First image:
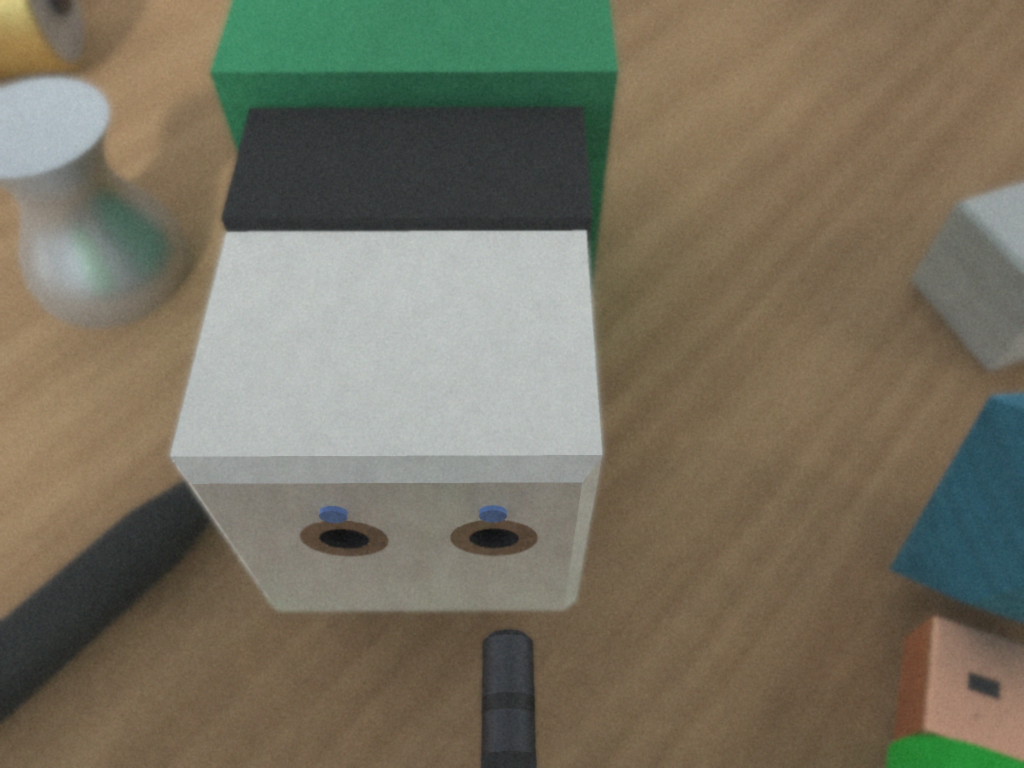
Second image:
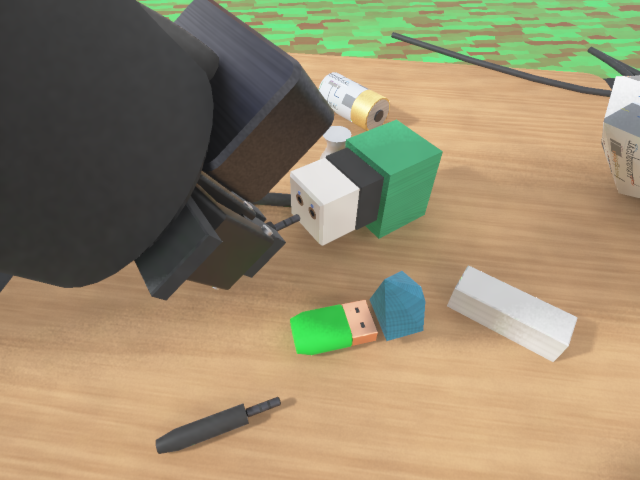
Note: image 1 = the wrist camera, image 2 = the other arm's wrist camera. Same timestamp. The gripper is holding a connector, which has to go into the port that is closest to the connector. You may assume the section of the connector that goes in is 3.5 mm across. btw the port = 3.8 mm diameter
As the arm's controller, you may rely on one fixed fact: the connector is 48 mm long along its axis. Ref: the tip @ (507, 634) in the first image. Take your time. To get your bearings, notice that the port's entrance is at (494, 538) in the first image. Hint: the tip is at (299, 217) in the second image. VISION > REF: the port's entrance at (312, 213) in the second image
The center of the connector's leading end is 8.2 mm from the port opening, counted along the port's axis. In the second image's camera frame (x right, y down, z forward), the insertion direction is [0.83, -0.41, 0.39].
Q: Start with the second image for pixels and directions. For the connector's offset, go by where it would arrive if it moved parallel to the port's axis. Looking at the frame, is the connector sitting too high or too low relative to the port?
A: Too high

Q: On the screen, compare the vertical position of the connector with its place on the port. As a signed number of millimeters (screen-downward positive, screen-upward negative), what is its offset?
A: -1 mm

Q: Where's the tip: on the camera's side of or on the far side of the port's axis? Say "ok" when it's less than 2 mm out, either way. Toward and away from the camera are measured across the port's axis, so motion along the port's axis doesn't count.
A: camera's side

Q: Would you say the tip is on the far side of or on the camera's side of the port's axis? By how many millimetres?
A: camera's side, 3 mm

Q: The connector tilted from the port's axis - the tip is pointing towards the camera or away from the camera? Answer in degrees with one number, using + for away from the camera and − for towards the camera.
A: 0

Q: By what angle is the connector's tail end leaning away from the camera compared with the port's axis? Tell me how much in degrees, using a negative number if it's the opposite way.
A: 0
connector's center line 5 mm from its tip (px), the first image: (508, 711)
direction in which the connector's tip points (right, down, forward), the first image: [-0.01, -0.84, 0.55]
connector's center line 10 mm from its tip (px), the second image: (280, 225)
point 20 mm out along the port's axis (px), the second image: (276, 229)
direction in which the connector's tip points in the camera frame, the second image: [0.83, -0.42, 0.38]
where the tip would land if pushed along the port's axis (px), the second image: (313, 210)
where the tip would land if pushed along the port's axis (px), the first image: (507, 523)
